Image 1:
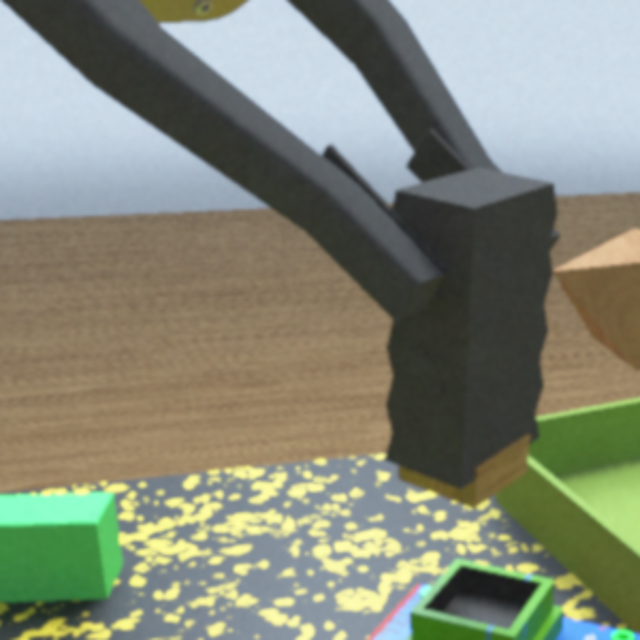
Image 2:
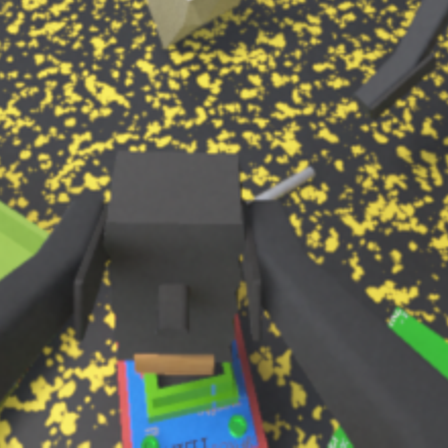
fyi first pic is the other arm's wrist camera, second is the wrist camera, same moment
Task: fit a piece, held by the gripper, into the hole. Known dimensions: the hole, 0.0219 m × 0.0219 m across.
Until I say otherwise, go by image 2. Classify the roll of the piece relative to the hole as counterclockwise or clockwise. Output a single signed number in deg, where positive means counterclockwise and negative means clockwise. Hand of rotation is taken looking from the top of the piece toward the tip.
-11
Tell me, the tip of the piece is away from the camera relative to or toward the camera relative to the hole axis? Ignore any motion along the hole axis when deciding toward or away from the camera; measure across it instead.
toward
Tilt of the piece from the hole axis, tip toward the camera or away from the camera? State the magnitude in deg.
4° toward
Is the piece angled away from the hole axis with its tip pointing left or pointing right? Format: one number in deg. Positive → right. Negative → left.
-1
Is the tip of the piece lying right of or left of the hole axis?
left
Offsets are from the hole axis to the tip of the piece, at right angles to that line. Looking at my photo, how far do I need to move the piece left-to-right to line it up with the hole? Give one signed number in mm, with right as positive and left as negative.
+3.2 mm
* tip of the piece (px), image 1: [463, 477]
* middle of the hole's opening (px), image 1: [483, 595]
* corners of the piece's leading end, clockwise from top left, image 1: [400, 480], [453, 449], [523, 474], [473, 509]
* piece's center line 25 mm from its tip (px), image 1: [467, 380]
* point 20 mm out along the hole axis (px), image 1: [484, 520]
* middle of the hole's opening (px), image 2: [185, 344]
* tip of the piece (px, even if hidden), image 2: [175, 334]
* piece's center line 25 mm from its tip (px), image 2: [175, 288]
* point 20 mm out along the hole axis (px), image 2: [185, 317]
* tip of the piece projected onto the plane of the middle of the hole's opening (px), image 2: [176, 371]
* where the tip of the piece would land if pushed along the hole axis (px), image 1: [463, 580]
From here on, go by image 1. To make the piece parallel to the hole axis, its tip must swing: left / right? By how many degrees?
3° right
